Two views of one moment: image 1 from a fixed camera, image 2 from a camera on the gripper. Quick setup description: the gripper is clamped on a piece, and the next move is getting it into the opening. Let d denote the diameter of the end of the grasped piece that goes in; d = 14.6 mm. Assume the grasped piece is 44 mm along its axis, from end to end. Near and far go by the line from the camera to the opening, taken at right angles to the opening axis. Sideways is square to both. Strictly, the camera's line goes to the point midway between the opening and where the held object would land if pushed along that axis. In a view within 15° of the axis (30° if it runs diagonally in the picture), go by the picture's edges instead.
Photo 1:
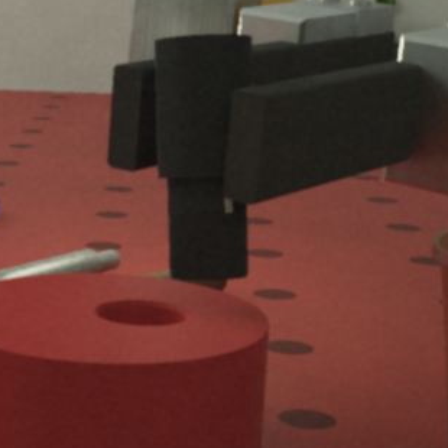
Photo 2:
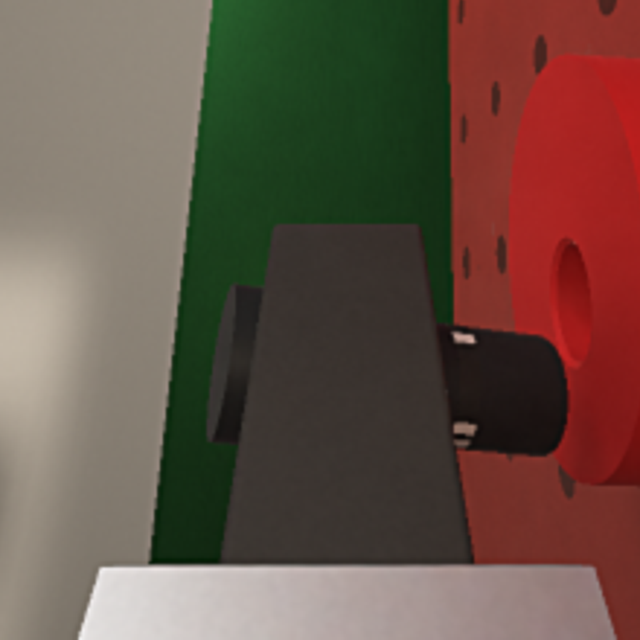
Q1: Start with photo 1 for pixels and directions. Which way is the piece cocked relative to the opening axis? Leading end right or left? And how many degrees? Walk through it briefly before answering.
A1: Leading end at (209, 277)
30 mm back along its center line: (204, 115)
If it were straight, that would be at (217, 117)
The difference has a component of 12.1 px left
At about 5.51 px/mm, that's 12.1 / 5.51 = 2.2 mm
Its back end leans asin(2.2 / 30) = 4° that way, so its leading end points right
So: Right, 4 deg
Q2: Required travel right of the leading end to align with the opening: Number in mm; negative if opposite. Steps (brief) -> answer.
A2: Leading end at (209, 277), opening at (142, 312)
Gap along the axis ≈ 6.1 mm
Pushed straight in, it lands at (207, 309)
Its miss has a component of 64.9 px right
Scale that way ≈ 5.42 px/mm
Offset = 64.9 / 5.42 = 12.0 mm
So: -12.0
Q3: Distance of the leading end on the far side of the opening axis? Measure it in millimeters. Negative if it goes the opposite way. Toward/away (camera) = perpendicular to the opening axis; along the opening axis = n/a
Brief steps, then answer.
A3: Photo 1: leading end at (209, 277), opening at (142, 312)
Photo 2: leading end at (543, 394), opening at (569, 301)
Let g be the gap along the axis, d the offset away from photo 1's camera, and s the offset to the right in photo 1
s ≈ 12.0 mm
In photo 1 it looks 7.1 mm out along the axis: 0.96 g + 0.27 d - 0.01 s = 7.1
In photo 2 it looks 4.2 mm out along the axis: 0.94 g - 0.33 d - 0.01 s = 4.2
Solving: g = 6.2 mm, d = 4.6 mm
So: 4.6
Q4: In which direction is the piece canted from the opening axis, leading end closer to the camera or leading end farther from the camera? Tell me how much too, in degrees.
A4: Closer, 9 deg
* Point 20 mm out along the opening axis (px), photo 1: (146, 206)
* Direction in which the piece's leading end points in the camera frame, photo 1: [0.03, 1.00, 0.04]
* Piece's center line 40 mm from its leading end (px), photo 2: (253, 363)
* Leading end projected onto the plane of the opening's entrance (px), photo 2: (587, 396)
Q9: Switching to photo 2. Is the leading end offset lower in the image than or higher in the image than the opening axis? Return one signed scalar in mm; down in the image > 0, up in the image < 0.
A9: 12.1
